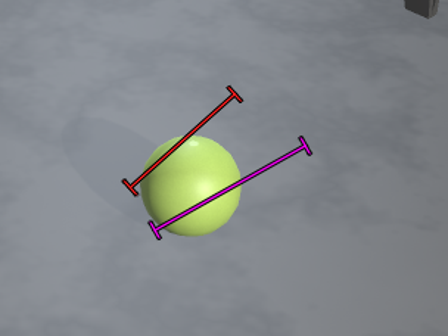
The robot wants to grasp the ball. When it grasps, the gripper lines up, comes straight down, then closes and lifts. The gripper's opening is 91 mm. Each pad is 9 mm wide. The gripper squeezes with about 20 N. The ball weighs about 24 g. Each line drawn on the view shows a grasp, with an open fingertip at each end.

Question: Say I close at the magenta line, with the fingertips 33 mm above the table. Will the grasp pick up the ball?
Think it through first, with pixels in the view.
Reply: Open fingertips: (154, 230) and (305, 145)
Way in: clear.
Between the pads: nothing. They close 2 mm to the side of it.
Answer: No
